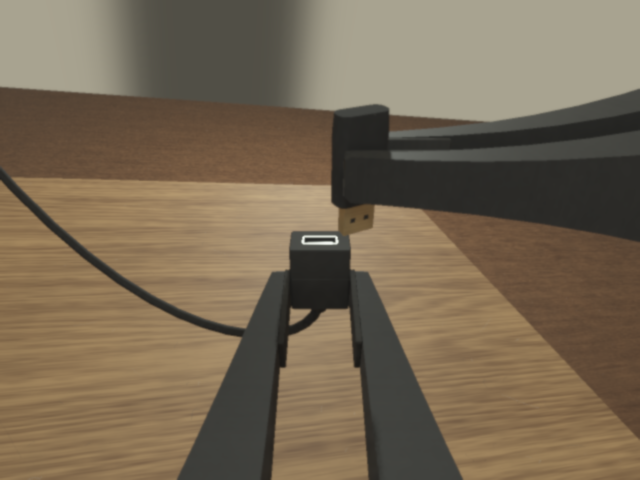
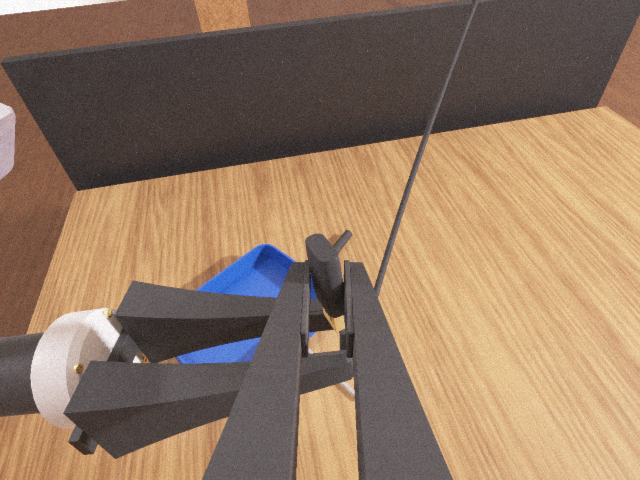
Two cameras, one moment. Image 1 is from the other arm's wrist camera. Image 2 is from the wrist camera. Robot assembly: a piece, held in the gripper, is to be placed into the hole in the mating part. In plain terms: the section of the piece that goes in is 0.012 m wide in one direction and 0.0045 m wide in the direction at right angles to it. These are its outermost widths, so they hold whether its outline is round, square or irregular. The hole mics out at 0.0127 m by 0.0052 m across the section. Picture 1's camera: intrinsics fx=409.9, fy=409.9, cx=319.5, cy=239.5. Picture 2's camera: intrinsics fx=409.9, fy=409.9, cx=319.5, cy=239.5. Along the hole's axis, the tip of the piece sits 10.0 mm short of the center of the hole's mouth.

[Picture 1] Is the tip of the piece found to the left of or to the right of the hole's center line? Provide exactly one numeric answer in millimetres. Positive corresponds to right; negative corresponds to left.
13.1
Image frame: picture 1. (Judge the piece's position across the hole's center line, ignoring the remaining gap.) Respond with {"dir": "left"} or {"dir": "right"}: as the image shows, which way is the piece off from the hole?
{"dir": "right"}
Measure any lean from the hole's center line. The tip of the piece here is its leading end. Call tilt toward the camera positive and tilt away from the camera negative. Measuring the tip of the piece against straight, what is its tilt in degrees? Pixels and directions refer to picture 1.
-6°
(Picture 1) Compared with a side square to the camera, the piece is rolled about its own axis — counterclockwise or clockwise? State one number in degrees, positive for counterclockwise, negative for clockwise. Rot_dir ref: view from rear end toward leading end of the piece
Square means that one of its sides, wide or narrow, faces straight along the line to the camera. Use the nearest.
31
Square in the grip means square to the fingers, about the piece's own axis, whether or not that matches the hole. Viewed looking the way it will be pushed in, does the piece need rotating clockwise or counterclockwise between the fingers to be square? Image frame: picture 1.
clockwise
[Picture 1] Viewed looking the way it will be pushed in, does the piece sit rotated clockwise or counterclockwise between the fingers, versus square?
counterclockwise
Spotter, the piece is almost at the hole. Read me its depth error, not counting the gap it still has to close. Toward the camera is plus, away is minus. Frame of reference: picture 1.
+9.6 mm
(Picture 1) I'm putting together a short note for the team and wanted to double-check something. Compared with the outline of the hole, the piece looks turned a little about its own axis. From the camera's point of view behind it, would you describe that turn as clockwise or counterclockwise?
Counterclockwise
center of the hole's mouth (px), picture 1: [319, 240]
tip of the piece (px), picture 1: [355, 229]
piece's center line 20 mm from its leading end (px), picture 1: [358, 178]
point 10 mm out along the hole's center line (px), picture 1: [319, 216]
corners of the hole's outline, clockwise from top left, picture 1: [303, 236], [336, 236], [336, 243], [303, 243]
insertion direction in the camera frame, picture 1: [0.00, 0.88, 0.48]
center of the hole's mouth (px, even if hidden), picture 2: [356, 313]
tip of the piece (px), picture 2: [334, 321]
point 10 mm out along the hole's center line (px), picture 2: [356, 299]
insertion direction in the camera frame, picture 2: [0.04, 0.78, 0.63]
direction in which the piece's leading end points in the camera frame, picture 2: [0.14, 0.77, 0.62]
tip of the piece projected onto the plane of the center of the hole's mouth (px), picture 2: [334, 335]
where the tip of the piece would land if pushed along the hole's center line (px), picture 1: [354, 253]
